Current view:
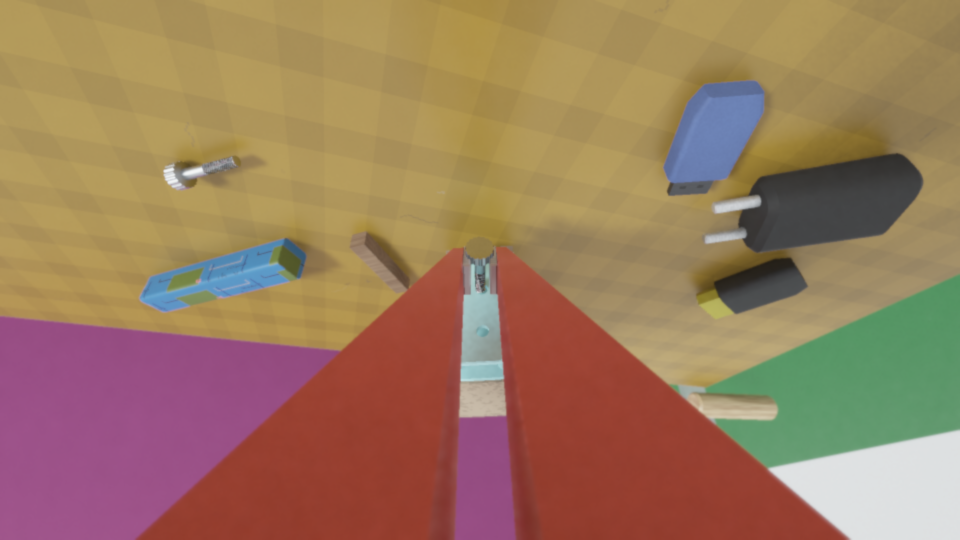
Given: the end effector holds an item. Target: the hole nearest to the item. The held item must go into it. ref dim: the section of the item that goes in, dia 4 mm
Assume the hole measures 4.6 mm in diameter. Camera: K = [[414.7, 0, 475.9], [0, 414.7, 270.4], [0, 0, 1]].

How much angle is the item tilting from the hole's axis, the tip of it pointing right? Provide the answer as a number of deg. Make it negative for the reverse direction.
-5.1
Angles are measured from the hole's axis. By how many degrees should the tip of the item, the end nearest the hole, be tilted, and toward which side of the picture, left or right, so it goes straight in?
5.1° to the right
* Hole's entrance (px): (481, 289)
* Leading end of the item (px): (480, 288)
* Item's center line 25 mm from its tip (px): (479, 248)
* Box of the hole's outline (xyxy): [475, 284, 487, 294]
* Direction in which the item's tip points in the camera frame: [0.02, 0.57, 0.82]
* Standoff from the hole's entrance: 0 mm
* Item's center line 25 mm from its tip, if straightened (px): (472, 249)
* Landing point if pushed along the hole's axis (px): (480, 289)
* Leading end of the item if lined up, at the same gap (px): (481, 288)
